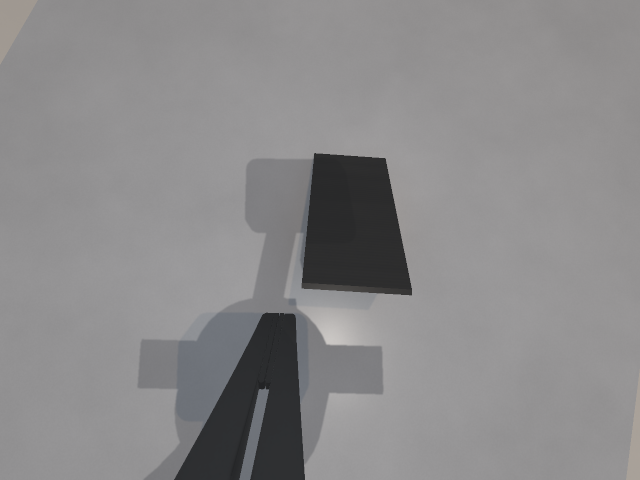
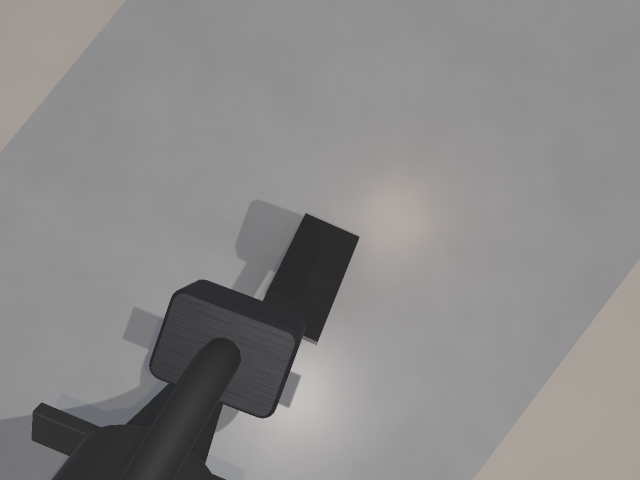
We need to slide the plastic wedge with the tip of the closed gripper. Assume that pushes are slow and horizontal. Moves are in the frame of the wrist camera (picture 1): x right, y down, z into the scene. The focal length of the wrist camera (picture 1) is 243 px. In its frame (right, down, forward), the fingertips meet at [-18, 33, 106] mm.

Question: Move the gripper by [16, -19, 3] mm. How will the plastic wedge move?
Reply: It slides along with almost no turn.
